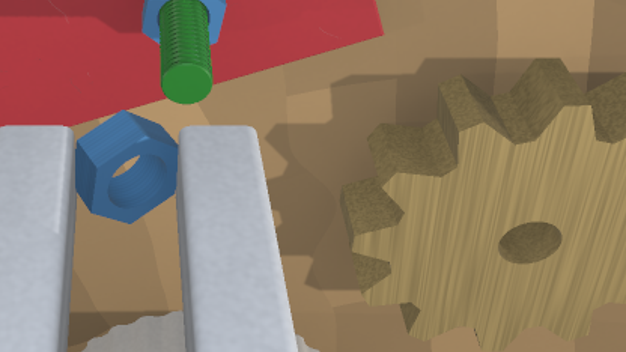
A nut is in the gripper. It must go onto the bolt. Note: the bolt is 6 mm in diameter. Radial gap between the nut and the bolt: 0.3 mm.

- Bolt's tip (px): [186, 85]
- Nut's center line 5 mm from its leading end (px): [137, 181]
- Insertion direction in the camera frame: [0.03, -0.59, 0.80]
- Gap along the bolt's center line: 9.7 mm
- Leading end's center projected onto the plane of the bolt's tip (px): [118, 95]
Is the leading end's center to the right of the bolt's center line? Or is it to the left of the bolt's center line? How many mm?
Left, 7.6 mm
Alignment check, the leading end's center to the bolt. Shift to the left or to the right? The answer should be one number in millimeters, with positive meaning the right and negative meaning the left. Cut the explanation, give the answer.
7.6
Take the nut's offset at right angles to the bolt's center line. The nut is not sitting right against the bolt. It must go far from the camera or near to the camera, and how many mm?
Near to the camera, by 1.5 mm.
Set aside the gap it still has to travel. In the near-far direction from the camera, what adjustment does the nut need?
Move it nearer the camera.
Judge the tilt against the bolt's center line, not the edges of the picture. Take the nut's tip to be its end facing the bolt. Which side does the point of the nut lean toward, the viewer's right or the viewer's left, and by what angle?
The viewer's left, 28.4°
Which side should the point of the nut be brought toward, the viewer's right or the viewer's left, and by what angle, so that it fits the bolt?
The viewer's right, 28.4°
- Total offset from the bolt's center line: 7.8 mm
